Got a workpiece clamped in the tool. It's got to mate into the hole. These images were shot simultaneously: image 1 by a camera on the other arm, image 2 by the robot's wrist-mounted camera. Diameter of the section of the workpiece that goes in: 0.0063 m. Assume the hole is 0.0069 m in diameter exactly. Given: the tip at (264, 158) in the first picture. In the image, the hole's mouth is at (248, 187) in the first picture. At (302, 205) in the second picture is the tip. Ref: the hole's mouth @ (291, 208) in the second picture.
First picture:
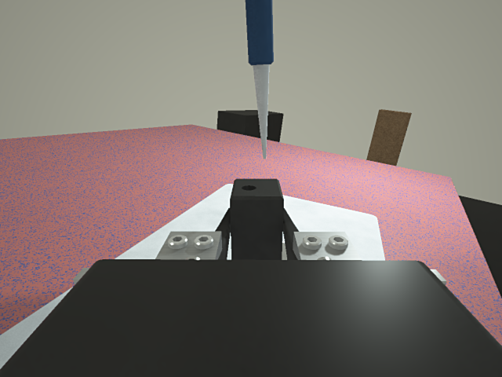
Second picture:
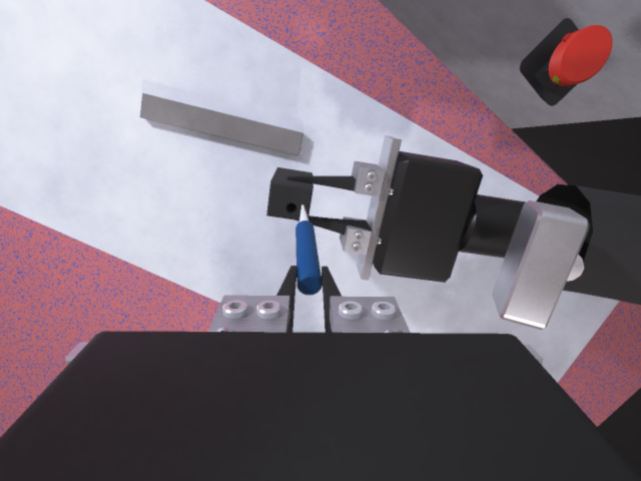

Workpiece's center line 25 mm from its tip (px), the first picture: (262, 96)
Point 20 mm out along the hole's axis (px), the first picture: (248, 145)
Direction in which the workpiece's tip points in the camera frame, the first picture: [0.05, 0.92, 0.38]
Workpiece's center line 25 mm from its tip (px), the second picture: (304, 220)
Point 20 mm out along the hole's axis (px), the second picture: (289, 217)
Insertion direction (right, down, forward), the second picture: [-0.03, -0.35, 0.93]
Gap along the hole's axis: 15 mm
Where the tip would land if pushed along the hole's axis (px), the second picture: (303, 199)
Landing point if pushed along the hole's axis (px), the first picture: (264, 192)

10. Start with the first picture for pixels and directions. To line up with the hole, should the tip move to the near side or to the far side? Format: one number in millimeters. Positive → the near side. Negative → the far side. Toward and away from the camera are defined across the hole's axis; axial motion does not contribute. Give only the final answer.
-7

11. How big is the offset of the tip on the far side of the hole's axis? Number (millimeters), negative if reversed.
-7

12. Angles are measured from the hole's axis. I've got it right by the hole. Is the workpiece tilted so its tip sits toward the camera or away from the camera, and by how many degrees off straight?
Tip away from the camera, 3°

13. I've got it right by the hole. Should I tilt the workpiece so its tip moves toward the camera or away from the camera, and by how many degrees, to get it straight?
Tip toward the camera, 3°
